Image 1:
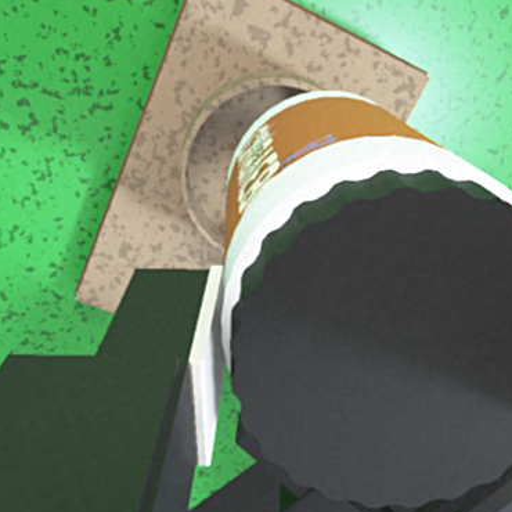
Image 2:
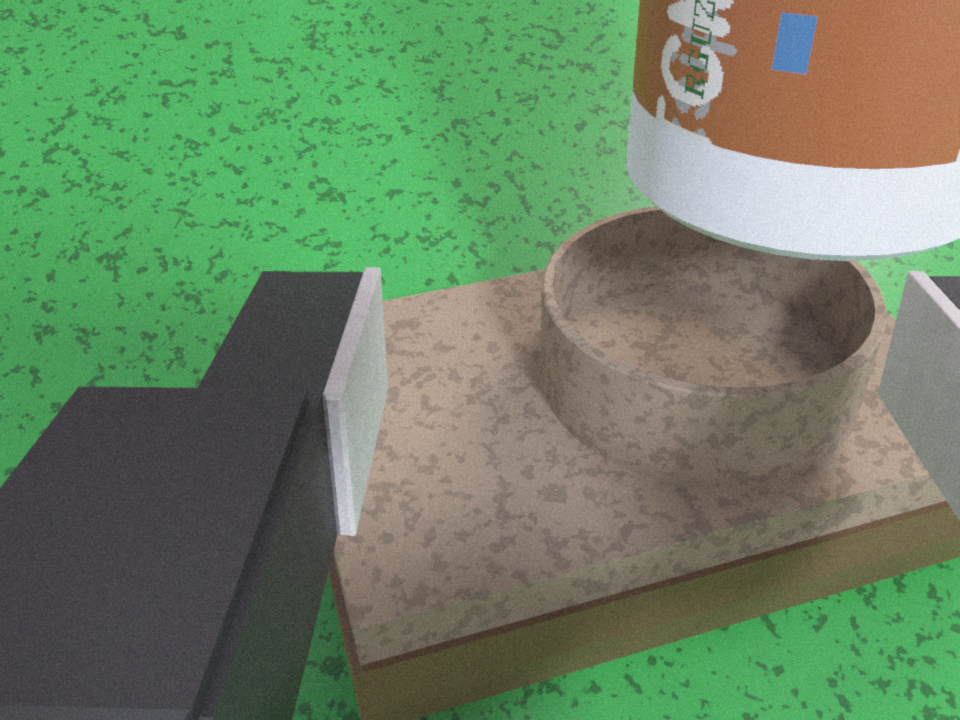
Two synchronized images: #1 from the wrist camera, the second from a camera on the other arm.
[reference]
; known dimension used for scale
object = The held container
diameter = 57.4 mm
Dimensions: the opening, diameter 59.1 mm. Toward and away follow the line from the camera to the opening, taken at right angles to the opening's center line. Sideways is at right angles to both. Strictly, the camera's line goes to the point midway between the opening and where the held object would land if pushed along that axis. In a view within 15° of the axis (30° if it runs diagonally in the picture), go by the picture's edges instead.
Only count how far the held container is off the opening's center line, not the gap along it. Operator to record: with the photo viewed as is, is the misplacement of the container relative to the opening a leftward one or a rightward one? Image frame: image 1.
Rightward
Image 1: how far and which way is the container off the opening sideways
12.3 mm right
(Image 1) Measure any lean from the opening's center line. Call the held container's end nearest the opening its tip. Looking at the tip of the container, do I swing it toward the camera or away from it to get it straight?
Toward
